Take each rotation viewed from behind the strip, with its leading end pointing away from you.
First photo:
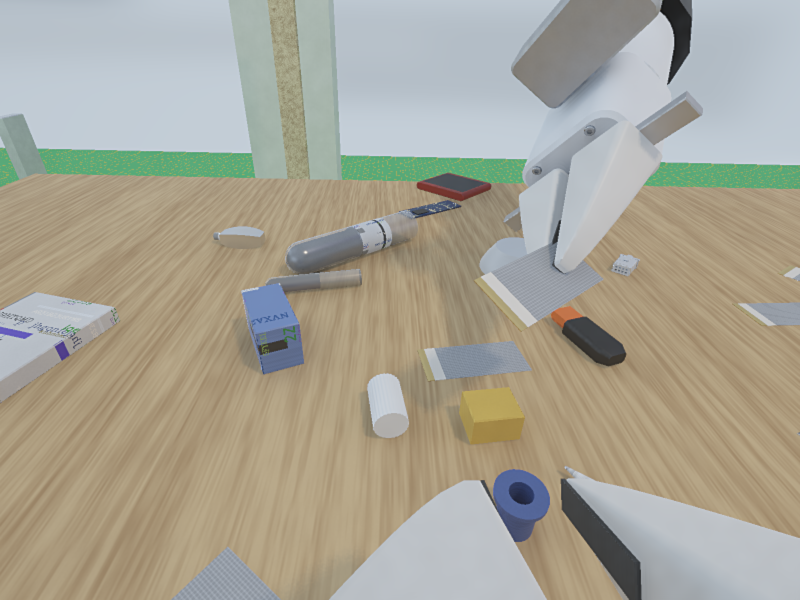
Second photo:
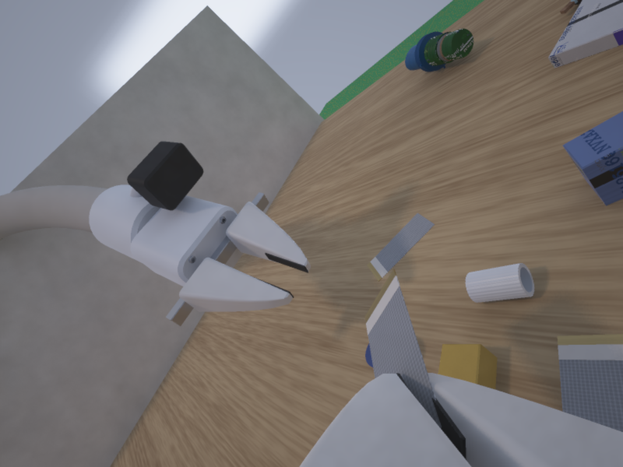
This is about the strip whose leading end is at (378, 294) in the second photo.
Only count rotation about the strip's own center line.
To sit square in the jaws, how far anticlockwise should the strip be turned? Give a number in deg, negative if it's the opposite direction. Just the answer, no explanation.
21
